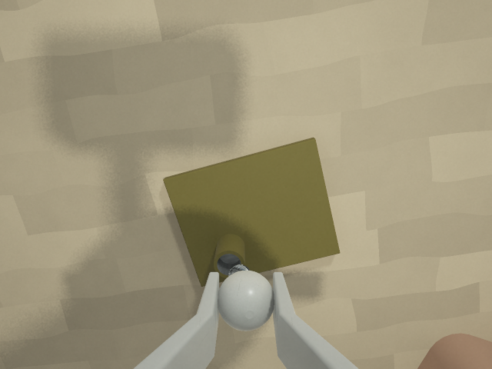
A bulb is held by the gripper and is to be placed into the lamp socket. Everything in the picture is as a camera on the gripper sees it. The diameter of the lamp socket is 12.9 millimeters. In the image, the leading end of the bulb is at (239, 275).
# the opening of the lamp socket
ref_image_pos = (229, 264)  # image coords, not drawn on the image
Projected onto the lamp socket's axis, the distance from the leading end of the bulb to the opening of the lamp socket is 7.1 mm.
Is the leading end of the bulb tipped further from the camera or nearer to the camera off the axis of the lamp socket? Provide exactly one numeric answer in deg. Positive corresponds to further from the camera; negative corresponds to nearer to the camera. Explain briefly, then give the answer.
Leading end at (239, 275)
30 mm back along its center line: (246, 303)
If it were straight, that would be at (238, 313)
The difference has a component of 9.3 px nearer to the camera
At about 2.01 px/mm, that's 9.3 / 2.01 = 4.6 mm
Its back end leans asin(4.6 / 30) = 9° that way, so its leading end points further from the camera
So: 9
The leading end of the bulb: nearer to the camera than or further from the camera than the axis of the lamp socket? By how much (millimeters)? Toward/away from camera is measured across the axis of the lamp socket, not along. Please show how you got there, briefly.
Leading end at (239, 275), lamp socket at (229, 264)
Gap along the axis ≈ 7.1 mm
Pushed straight in, it lands at (239, 267)
Its miss has a component of 2.4 px further from the camera
Scale that way ≈ 1.67 px/mm
Offset = 2.4 / 1.67 = 1.4 mm
So: Further, 1.4 mm
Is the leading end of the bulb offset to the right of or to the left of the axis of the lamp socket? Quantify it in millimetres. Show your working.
Leading end at (239, 275), lamp socket at (229, 264)
Gap along the axis ≈ 7.1 mm
Pushed straight in, it lands at (239, 267)
Its miss has a component of 10.9 px to the right
Scale that way ≈ 1.88 px/mm
Offset = 10.9 / 1.88 = 5.8 mm
So: Right, 5.8 mm
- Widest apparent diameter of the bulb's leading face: 23 px
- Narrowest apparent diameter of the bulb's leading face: 21 px
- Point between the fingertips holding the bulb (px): (246, 292)
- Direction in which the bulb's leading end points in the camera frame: [-0.12, -0.14, 0.98]
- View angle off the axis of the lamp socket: 30°
